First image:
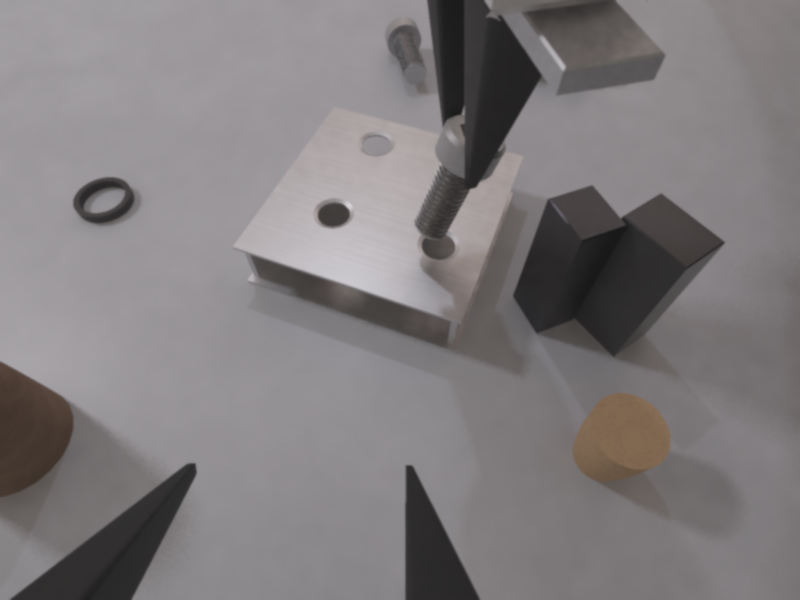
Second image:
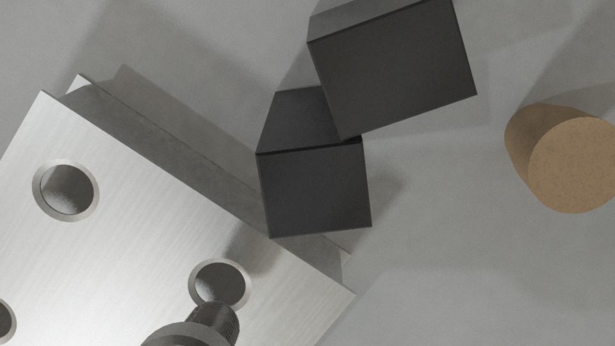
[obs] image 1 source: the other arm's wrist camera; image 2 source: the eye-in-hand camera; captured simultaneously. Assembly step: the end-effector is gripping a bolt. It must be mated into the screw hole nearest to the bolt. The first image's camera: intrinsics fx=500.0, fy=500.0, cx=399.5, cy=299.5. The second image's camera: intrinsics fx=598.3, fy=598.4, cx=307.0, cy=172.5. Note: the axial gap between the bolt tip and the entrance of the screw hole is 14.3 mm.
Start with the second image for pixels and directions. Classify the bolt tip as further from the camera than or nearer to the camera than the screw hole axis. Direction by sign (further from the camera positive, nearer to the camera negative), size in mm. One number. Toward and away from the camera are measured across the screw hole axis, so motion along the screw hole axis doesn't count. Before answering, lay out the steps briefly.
The second image: tip at [213, 326], screw hole at [219, 286]
The first image: tip at [430, 227], screw hole at [438, 245]
Let g be the gap along the axis, d the offset away from the second image's camera, and s the offset to the right in the second image
s ≈ 1.6 mm
In the second image it looks 11.4 mm out along the axis: 0.51 g + 0.86 d - 0.01 s = 11.4
In the first image it looks 7.5 mm out along the axis: 0.63 g - 0.06 d - 0.77 s = 7.5
Solving: g = 14.3 mm, d = 4.8 mm
Answer: 4.8
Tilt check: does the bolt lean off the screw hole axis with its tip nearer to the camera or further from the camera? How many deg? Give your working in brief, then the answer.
If it were straight, the bolt would be seen about 34° from end-on
It's seen about 18° from end-on
Its tail end leans 34 - 18 = 16° nearer to the camera, so its tip points further from the camera
Answer: Further, 16°
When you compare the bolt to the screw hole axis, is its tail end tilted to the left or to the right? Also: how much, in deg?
Left, 5°
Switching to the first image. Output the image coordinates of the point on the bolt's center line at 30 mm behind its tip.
[455, 176]
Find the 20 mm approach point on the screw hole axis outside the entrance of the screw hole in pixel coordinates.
[441, 216]
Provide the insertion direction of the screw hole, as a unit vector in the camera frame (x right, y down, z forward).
[-0.01, 0.54, 0.84]
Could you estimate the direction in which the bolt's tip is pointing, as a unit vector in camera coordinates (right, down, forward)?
[-0.29, 0.57, 0.77]
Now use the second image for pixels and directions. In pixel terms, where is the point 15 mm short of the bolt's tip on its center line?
[204, 341]
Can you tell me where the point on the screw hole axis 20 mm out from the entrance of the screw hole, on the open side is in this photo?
[208, 322]
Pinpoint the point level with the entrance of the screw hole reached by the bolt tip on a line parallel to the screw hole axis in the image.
[221, 300]
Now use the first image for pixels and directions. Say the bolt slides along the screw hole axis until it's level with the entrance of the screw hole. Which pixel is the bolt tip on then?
[428, 247]
